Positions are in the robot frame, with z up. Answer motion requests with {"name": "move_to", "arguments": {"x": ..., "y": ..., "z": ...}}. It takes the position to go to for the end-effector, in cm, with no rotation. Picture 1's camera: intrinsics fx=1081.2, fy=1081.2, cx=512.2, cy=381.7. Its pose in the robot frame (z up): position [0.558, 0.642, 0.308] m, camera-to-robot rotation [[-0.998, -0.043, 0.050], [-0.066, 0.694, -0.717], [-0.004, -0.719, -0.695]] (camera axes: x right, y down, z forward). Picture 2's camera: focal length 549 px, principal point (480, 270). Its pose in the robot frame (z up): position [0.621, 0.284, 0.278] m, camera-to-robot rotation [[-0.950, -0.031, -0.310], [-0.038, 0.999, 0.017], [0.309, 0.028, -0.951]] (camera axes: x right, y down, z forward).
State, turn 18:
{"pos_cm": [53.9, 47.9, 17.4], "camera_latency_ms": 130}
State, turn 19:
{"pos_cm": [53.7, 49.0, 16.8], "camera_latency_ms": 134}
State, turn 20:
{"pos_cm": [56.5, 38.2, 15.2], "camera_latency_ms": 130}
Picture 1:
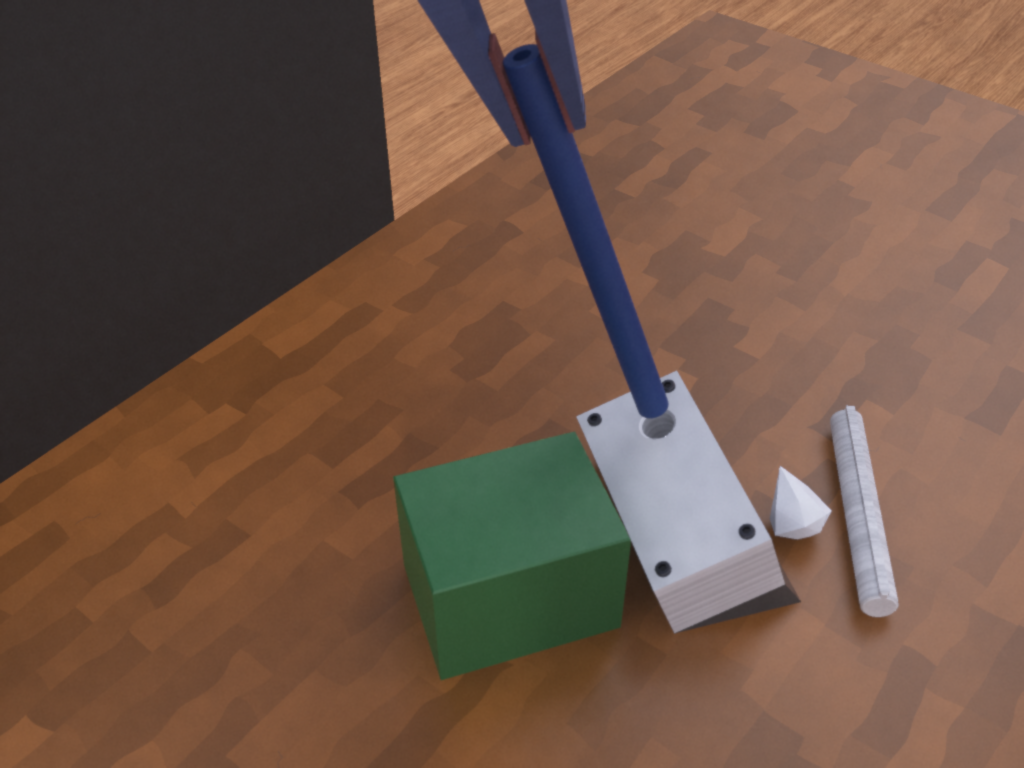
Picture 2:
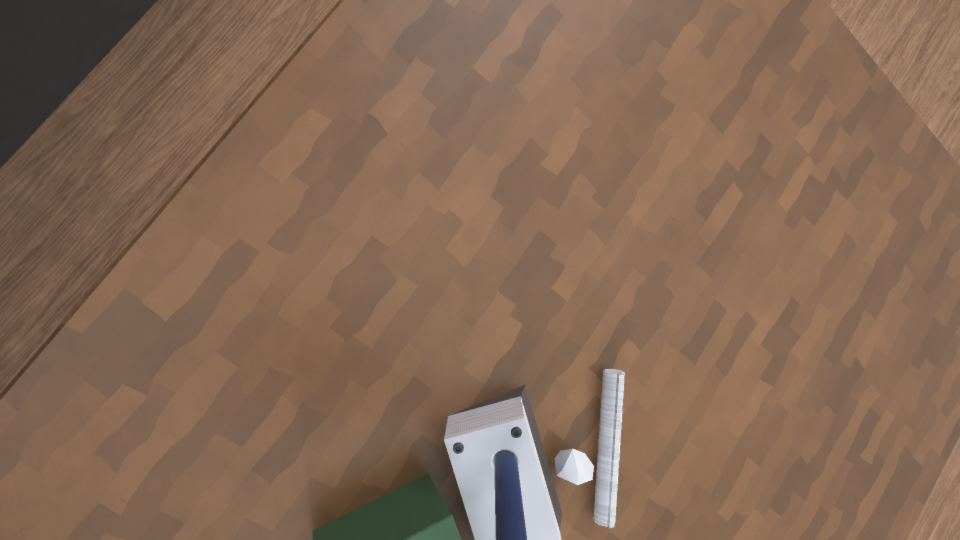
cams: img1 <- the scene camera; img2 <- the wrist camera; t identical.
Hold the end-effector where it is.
{"name": "move_to", "arguments": {"x": 56.5, "y": 38.2, "z": 15.2}}

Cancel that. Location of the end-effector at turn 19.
[53.7, 49.0, 16.8]

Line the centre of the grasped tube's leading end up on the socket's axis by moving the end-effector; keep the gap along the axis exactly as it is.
{"name": "move_to", "arguments": {"x": 56.5, "y": 38.4, "z": 15.2}}
